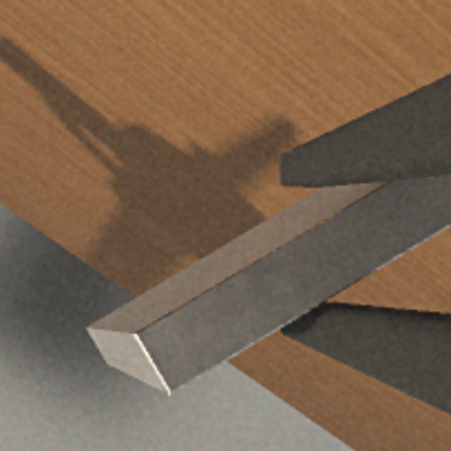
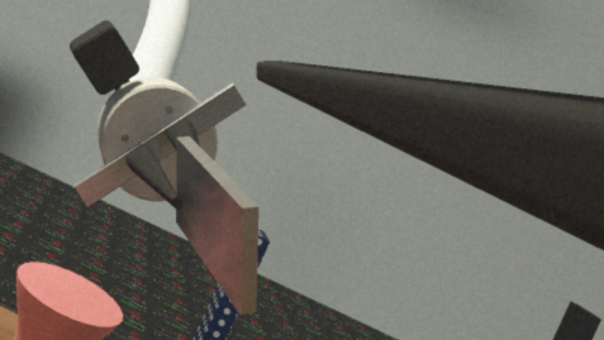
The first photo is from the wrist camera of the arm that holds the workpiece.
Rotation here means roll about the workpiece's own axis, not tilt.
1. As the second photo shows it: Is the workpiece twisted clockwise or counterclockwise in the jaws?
Clockwise
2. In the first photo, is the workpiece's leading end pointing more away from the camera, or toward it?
Away
